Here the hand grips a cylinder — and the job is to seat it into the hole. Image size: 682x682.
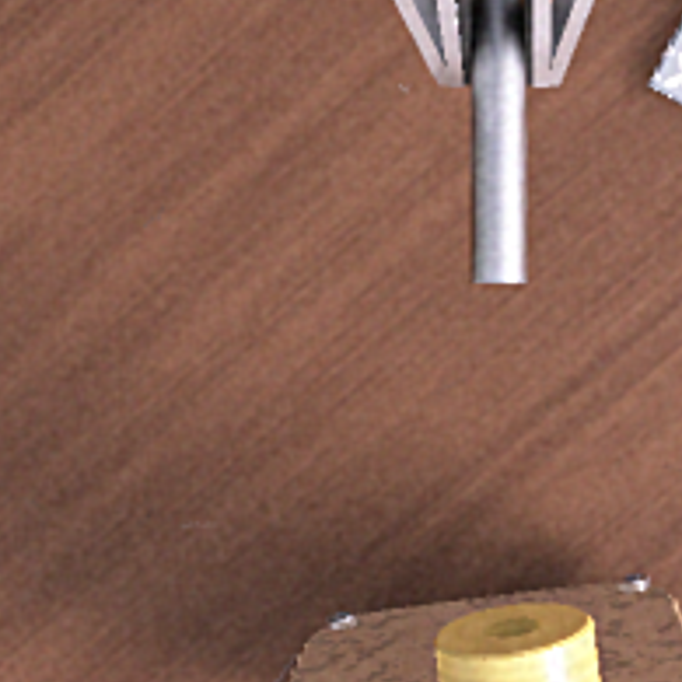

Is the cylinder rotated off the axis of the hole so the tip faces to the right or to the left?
Left
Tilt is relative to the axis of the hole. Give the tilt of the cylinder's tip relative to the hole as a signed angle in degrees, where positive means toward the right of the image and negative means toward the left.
-8°
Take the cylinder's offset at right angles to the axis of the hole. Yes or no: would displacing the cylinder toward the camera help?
Yes
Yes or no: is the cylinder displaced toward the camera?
No
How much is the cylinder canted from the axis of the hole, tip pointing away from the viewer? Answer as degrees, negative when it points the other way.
-5
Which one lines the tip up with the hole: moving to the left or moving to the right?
Left
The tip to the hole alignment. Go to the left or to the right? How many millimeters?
3 mm left
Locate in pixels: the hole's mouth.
[512, 627]
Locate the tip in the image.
[498, 282]
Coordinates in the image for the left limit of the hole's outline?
[483, 631]
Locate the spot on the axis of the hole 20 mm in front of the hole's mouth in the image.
[487, 442]
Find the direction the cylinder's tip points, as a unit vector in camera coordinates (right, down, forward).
[0.00, 1.00, 0.06]
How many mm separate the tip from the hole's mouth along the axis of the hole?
36 mm
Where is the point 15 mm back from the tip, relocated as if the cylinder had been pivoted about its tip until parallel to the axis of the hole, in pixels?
[479, 137]
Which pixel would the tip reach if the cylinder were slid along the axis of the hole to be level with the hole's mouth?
[541, 612]
